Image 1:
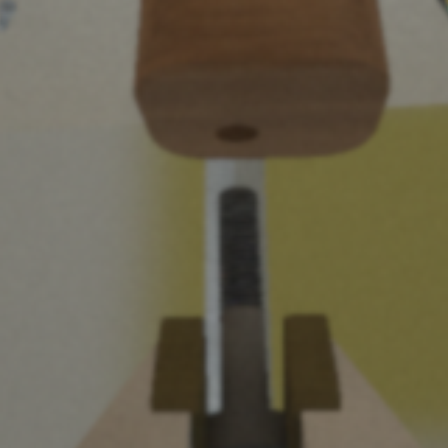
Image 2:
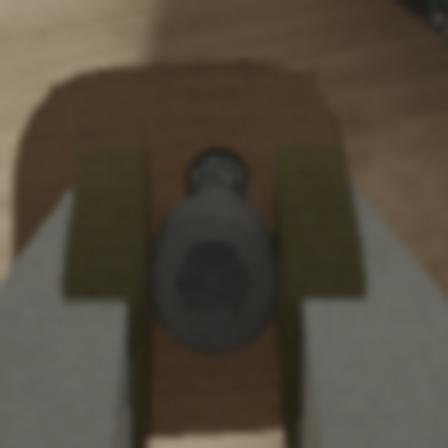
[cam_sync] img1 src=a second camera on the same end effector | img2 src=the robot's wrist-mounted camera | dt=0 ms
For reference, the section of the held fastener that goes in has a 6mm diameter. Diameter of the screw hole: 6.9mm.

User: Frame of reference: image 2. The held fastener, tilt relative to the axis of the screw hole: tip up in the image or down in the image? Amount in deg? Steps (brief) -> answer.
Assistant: Tip at (218, 187)
30 mm back along its center line: (213, 274)
If it were straight, that would be at (222, 201)
The difference has a component of 73.7 px down in the image
At about 16.35 px/mm, that's 73.7 / 16.35 = 4.5 mm
Its rear end leans asin(4.5 / 30) = 9° that way, so its tip points up in the image
Answer: Up, 9°

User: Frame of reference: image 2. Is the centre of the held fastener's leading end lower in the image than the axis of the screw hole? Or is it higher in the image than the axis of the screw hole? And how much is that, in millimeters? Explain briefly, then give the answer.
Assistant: Tip at (218, 187), screw hole at (218, 183)
Gap along the axis ≈ 9.3 mm
Pushed straight in, it lands at (218, 184)
Its miss has a component of 0.8 px down in the image
Scale that way ≈ 10.78 px/mm
Offset = 0.8 / 10.78 = 0.1 mm
Answer: Lower, 0.1 mm
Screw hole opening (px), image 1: (236, 133)
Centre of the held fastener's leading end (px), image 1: (237, 194)
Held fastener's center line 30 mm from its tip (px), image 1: (246, 442)
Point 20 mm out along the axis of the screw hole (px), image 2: (219, 190)
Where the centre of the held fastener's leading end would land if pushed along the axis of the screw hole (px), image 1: (236, 133)

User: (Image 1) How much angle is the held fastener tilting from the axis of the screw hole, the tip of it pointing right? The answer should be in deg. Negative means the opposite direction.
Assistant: -1
